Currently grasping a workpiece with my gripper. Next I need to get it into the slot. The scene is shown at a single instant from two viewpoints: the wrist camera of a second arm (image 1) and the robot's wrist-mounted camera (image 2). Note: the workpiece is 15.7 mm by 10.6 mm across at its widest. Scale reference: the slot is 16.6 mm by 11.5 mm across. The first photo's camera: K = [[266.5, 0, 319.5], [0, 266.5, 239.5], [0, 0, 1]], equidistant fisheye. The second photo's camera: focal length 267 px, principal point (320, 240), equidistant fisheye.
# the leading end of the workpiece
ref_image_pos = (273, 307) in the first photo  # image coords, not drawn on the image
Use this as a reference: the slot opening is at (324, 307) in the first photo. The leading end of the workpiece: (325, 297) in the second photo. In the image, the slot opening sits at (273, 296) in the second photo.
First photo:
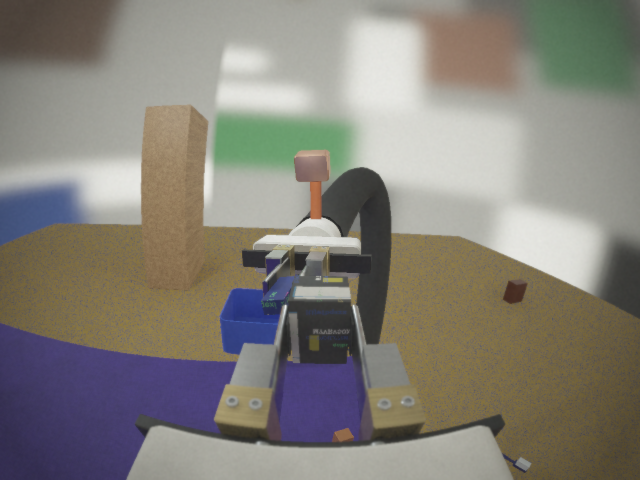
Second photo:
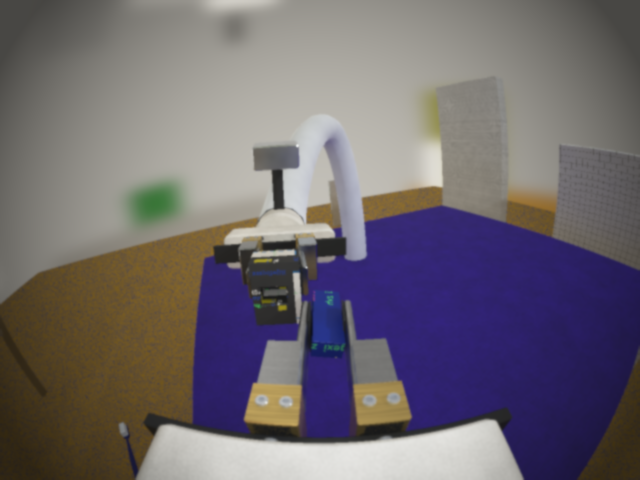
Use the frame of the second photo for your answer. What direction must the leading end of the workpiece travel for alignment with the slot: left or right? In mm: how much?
32 mm left
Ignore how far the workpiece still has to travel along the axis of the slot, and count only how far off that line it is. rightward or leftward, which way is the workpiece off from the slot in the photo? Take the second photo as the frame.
rightward
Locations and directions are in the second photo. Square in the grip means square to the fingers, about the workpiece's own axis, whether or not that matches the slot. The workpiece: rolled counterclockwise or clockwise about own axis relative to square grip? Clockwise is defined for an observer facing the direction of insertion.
clockwise
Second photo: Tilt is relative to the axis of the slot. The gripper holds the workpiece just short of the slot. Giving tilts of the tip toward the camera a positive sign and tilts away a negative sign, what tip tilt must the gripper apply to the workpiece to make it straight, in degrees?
-8°
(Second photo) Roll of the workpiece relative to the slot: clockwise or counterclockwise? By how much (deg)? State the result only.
8° clockwise
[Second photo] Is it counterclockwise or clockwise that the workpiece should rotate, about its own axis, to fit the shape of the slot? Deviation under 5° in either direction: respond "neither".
counterclockwise
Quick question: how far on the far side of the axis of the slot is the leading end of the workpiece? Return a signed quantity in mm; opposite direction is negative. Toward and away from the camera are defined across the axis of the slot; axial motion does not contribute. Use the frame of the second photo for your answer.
2
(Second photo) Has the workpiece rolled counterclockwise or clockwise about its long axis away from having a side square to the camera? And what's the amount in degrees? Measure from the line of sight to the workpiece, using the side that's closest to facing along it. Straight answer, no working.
10° clockwise
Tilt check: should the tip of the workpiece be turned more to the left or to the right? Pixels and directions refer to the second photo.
left
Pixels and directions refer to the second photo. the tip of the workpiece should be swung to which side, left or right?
left
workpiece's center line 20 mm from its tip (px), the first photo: (281, 295)
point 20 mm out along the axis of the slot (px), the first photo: (324, 291)
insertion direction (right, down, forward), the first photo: [-0.03, 0.33, -0.94]
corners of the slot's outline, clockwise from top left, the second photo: (259, 288), (285, 287), (287, 303), (261, 304)
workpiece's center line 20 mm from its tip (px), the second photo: (326, 317)
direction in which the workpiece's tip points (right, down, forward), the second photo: [-0.01, -0.37, 0.93]
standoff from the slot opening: 2 mm
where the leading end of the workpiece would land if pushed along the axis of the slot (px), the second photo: (324, 296)
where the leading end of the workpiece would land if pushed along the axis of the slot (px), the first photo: (273, 309)
